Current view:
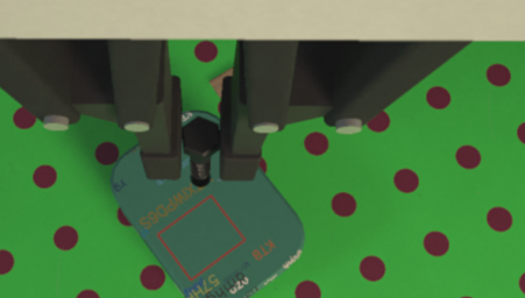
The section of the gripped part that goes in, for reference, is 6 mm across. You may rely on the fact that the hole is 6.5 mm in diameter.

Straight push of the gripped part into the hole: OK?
Yes. It's lined up and straight, so slide it straight in.
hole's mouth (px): (200, 177)
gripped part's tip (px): (200, 169)
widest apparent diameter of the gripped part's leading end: 20 px
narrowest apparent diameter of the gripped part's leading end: 19 px
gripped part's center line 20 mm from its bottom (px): (200, 151)
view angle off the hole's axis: 13 degrees
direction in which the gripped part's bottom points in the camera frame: [0.04, 0.25, 0.97]
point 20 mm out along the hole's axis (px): (200, 160)
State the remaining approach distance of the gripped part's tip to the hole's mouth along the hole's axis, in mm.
Hard to tell when looking along the axis: about 5 to 28 mm. A side view would help.
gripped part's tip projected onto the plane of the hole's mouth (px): (200, 177)
